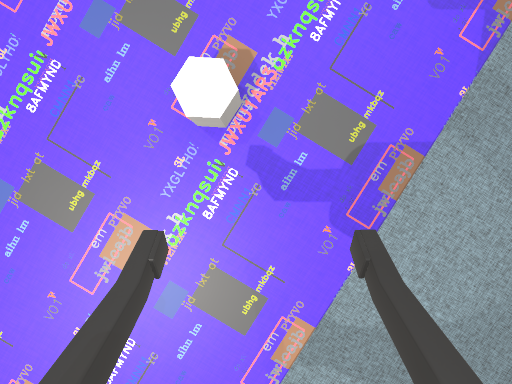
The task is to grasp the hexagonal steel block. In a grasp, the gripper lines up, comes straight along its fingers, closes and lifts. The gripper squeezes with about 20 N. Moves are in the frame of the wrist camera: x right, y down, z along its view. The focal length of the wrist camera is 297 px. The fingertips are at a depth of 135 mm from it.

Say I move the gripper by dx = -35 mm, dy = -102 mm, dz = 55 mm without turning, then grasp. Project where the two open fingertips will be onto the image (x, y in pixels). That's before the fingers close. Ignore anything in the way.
(138, 66) and (269, 65)

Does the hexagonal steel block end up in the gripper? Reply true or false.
false

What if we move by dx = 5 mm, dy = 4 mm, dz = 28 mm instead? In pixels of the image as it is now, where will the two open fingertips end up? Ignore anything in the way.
(190, 238) and (343, 238)

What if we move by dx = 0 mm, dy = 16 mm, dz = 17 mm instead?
(176, 265) and (341, 265)

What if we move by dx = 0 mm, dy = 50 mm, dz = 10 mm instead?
(172, 338) and (345, 339)

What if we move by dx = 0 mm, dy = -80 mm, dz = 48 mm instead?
(190, 98) and (326, 97)
